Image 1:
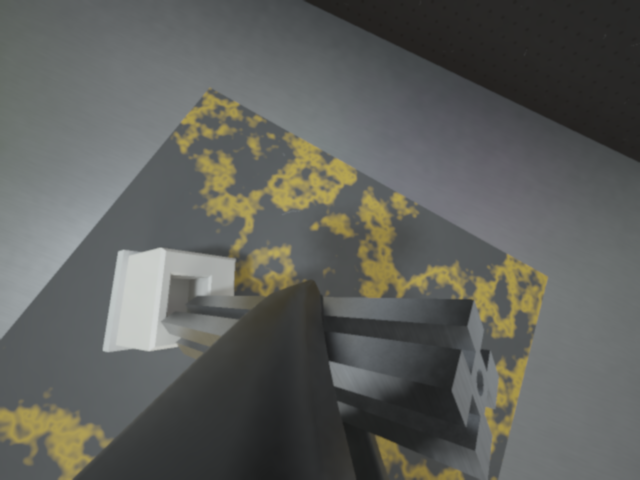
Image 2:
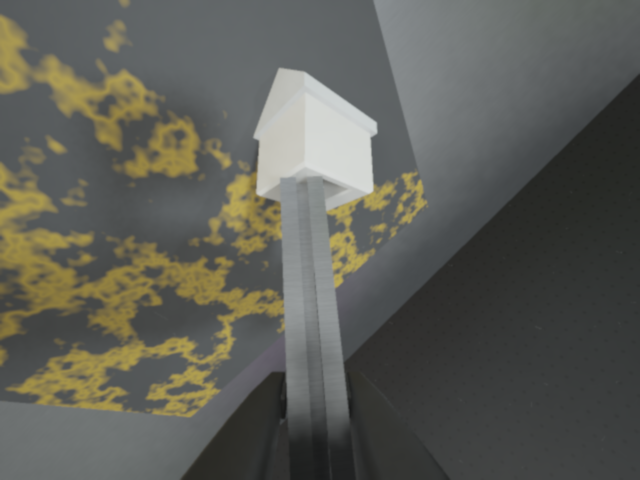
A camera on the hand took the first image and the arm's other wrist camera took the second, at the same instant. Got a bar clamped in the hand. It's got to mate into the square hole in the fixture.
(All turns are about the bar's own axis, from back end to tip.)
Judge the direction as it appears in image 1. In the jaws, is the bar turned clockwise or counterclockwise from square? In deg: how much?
clockwise, 2°
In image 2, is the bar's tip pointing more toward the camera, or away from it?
away
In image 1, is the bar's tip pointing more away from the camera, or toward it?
away
